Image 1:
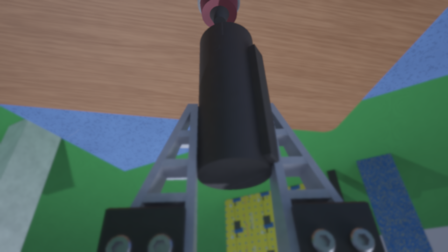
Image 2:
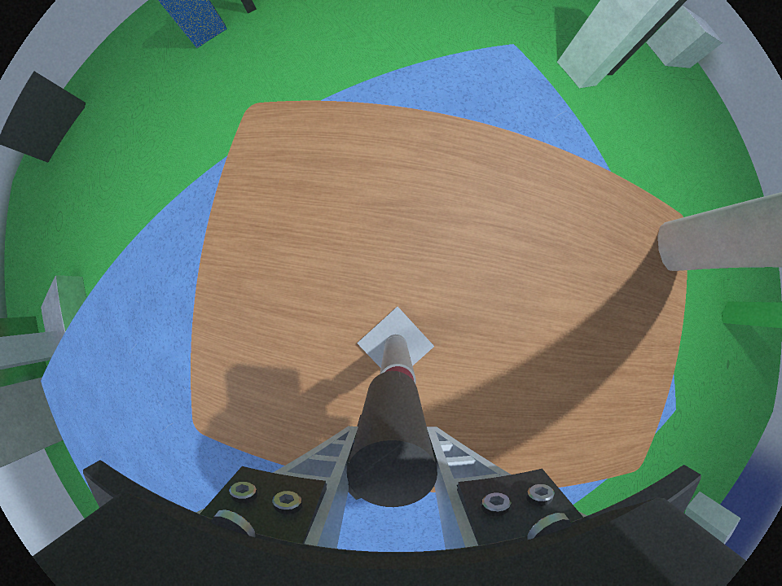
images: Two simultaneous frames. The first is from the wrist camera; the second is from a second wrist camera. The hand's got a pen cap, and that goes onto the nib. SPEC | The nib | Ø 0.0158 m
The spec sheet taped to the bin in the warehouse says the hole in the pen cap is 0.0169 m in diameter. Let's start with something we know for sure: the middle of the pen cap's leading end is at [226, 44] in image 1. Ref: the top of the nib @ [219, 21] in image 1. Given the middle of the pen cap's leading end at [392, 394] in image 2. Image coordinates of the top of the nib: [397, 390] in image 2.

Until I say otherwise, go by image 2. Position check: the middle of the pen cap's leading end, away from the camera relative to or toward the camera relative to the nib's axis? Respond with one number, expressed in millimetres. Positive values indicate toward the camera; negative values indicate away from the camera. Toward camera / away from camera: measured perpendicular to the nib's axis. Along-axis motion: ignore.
2

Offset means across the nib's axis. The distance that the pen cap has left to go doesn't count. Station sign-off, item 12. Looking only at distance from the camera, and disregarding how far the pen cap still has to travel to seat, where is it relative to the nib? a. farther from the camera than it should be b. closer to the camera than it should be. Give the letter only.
b

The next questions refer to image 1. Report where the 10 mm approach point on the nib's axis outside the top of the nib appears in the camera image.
[220, 38]

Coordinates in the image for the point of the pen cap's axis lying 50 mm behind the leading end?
[233, 162]

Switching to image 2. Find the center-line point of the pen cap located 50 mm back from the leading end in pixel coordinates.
[392, 467]

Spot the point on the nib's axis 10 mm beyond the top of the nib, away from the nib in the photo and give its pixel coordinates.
[398, 398]

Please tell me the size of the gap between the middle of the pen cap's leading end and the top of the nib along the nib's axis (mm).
11 mm

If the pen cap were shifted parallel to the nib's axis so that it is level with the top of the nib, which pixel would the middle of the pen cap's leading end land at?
[392, 385]

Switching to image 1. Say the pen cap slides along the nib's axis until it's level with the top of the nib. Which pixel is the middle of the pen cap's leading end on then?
[225, 27]

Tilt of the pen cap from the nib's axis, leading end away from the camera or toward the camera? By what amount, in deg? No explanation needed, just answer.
0 deg
